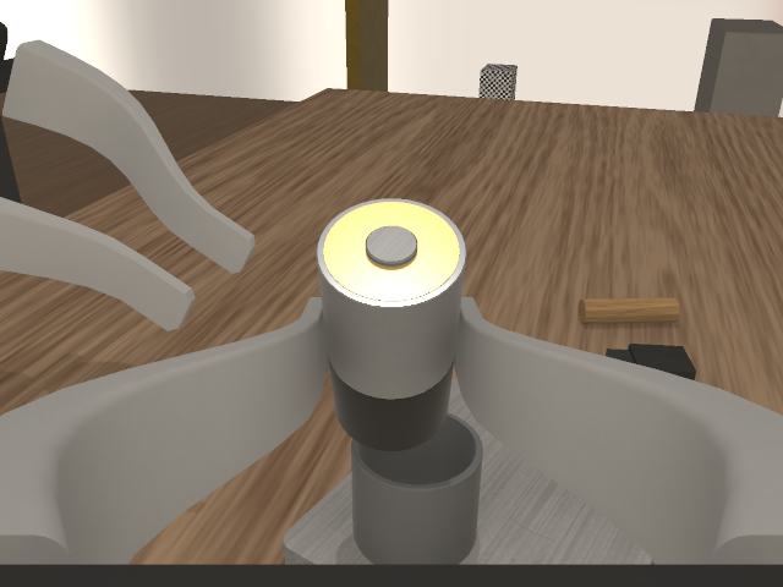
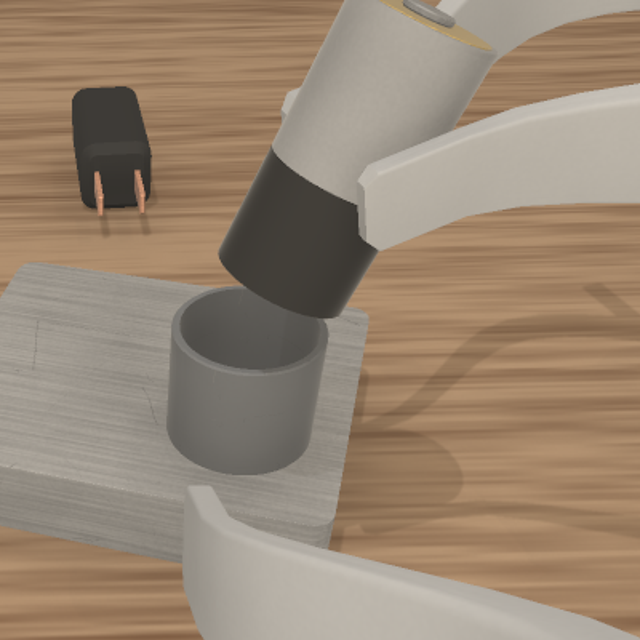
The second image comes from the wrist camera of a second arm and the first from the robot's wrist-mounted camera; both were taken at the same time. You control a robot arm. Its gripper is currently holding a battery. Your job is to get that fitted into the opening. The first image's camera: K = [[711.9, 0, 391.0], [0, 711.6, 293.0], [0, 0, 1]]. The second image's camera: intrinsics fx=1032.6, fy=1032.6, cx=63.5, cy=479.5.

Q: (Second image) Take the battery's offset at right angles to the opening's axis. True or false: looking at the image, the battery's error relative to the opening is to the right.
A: True
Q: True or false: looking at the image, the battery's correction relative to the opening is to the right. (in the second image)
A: False
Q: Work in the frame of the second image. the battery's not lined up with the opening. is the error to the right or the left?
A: to the right
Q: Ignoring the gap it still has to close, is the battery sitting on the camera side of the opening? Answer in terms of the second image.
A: Yes
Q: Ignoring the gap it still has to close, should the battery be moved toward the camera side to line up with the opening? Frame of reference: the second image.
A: No
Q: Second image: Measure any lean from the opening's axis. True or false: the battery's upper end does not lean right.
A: false
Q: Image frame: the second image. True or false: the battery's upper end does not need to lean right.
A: true
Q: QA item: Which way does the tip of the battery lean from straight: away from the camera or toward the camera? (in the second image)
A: The tip leans 11.6° toward the camera.
